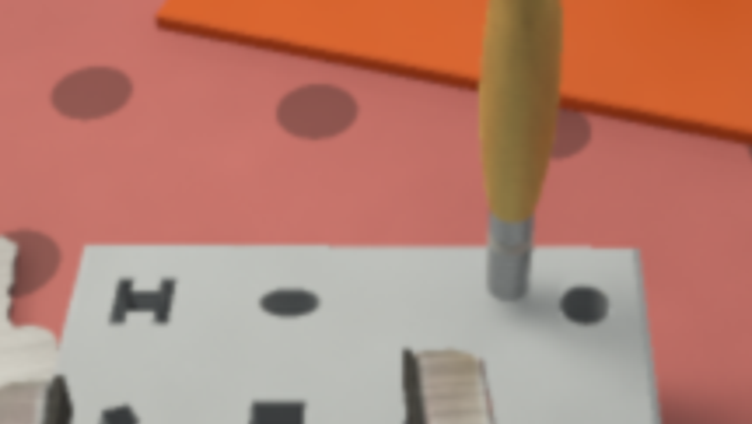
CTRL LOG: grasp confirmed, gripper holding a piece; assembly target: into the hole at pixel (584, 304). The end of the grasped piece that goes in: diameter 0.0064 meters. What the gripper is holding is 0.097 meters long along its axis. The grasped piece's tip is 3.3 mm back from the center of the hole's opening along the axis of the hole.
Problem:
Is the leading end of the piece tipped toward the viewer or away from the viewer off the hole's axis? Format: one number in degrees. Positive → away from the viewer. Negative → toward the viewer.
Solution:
1

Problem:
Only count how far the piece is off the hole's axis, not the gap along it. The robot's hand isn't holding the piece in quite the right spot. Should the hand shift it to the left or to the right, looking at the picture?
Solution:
It should shift it to the right.

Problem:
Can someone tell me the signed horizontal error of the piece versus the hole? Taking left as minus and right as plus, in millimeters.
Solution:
-11.3 mm

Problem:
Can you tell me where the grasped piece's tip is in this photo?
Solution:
(507, 285)

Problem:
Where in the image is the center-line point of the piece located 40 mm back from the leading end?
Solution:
(520, 73)

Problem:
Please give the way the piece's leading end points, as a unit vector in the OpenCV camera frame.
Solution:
[0.01, 0.64, 0.77]

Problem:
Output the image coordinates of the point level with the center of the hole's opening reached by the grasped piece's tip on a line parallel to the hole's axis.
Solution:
(506, 299)

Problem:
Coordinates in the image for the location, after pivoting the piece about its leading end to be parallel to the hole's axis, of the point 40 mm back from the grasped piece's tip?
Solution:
(520, 68)

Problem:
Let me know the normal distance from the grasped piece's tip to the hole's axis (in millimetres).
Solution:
11.4 mm
